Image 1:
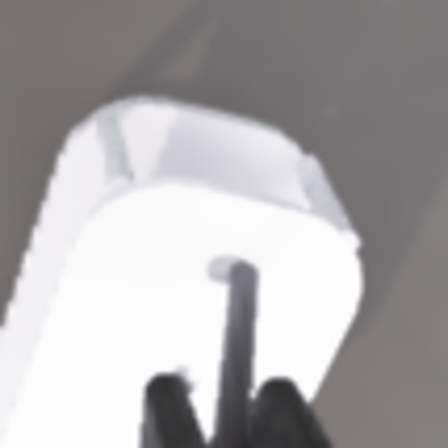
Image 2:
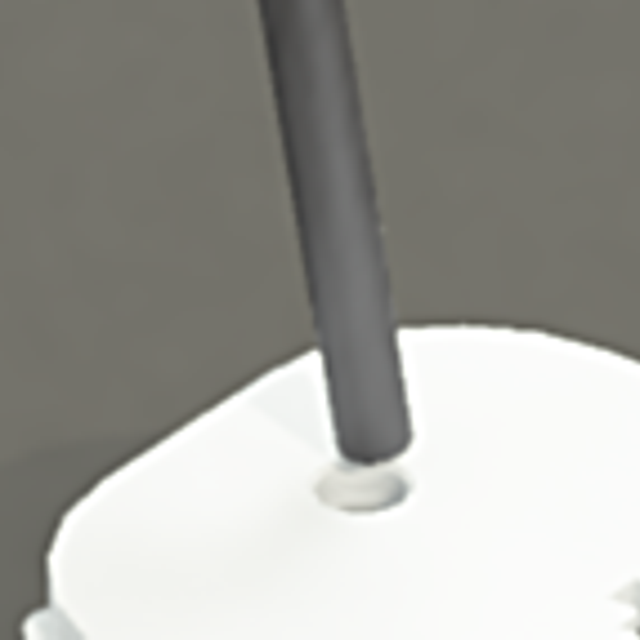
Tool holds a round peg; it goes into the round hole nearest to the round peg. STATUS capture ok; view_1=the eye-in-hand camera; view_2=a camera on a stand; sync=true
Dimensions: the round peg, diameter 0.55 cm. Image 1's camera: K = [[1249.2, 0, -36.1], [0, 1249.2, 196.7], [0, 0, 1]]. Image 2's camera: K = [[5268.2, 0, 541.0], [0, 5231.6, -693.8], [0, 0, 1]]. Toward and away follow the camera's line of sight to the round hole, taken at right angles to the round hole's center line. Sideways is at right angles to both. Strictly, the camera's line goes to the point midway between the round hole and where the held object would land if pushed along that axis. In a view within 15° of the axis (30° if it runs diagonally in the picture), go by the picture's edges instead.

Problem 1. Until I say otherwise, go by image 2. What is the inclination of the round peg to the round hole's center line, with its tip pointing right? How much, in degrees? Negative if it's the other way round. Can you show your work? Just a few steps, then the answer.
Tip at (374, 438)
30 mm back along its center line: (315, 86)
If it were straight, that would be at (384, 37)
The difference has a component of 67.2 px left
At about 15.36 px/mm, that's 67.2 / 15.36 = 4.4 mm
Its rear end leans asin(4.4 / 30) = 8° that way, so its tip points right
Final answer: 8
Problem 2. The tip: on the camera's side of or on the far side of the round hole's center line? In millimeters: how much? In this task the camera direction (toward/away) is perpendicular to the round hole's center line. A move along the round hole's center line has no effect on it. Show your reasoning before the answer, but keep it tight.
Image 2: tip at (374, 438), round hole at (361, 485)
Image 1: tip at (244, 274), round hole at (225, 270)
Let g be the gap along the axis, d the offset away from image 2's camera, and s the offset to the right in image 2
s ≈ 0.8 mm
In image 2 it looks 3.1 mm out along the axis: 0.86 g + 0.51 d = 3.1
In image 1 it looks 2.9 mm across the axis (right is positive): 1.0 d + 0.01 s = 2.9
Solving: g = 1.9 mm, d = 2.9 mm
Final answer: Far side, 2.9 mm
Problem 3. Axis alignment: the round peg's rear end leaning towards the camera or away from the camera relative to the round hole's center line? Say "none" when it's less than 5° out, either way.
Towards
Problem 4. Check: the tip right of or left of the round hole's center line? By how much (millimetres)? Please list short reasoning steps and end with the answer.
Tip at (374, 438), round hole at (361, 485)
Gap along the axis ≈ 1.9 mm
Pushed straight in, it lands at (374, 462)
Its miss has a component of 11.9 px right
Scale that way ≈ 14.88 px/mm
Offset = 11.9 / 14.88 = 0.8 mm
Final answer: Right, 0.8 mm
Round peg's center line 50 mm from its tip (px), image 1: (230, 444)
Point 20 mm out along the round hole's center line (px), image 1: (247, 337)
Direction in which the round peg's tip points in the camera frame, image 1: [0.24, -0.41, 0.88]
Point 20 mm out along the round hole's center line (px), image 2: (367, 219)
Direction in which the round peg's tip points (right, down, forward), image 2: [0.11, 0.87, 0.48]
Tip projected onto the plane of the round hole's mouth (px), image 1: (242, 268)
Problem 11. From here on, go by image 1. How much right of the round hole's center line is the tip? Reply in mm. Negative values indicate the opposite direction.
2.9
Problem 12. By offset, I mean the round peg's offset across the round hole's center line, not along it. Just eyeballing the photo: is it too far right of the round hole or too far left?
It's too far right.
